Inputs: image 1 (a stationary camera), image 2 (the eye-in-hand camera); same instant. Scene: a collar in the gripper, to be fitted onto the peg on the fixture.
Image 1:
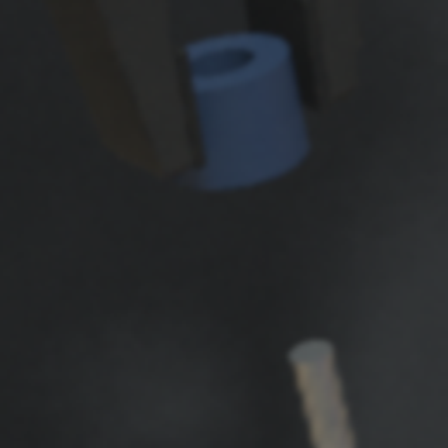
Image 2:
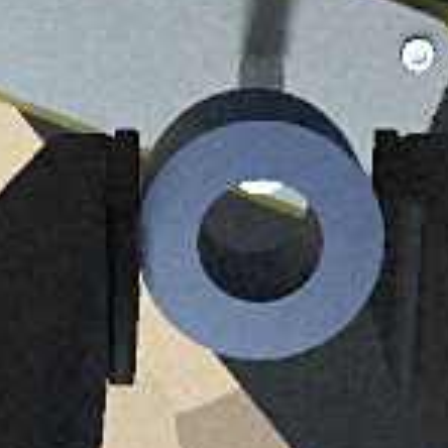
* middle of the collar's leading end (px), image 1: (240, 161)
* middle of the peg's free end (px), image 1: (310, 352)
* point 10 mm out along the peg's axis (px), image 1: (295, 290)
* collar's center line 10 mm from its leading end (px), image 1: (226, 94)
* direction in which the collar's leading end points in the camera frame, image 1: [0.19, 0.86, 0.47]
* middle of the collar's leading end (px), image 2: (251, 197)
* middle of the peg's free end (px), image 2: (260, 165)
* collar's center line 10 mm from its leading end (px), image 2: (257, 226)
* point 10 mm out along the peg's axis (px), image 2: (260, 189)
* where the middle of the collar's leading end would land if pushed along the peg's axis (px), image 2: (253, 123)
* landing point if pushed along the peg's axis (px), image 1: (287, 346)
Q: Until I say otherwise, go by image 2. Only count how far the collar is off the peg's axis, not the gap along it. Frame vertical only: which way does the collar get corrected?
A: Toward the bottom
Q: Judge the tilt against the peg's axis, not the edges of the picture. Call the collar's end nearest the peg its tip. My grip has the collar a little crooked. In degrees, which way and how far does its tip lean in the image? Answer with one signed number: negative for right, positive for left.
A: 3°
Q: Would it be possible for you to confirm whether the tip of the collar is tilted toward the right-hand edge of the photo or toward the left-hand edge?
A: It is tilted toward the left-hand edge.
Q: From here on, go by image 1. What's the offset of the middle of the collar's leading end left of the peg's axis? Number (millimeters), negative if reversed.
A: +3
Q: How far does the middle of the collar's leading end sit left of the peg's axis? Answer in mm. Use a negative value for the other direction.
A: +3
